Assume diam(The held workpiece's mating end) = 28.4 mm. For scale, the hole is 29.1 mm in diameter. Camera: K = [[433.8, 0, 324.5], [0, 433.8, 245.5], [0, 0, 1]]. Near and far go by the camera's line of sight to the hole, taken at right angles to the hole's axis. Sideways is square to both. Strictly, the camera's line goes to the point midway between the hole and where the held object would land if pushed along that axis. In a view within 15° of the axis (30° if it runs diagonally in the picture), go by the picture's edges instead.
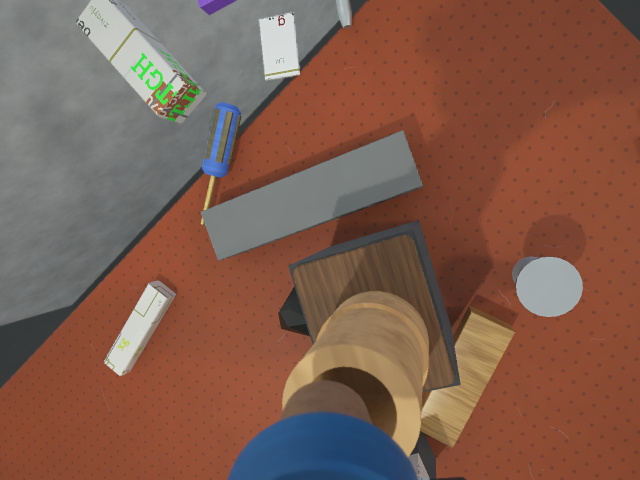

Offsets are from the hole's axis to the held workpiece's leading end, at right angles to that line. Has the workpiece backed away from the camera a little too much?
No
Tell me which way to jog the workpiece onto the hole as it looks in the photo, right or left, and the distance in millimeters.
Right, 5.1 millimeters
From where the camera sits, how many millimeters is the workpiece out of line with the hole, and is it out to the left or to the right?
5.1 mm, to the left
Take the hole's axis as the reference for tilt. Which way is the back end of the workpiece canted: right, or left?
It's canted right.
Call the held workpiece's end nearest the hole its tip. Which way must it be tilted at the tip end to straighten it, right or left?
right
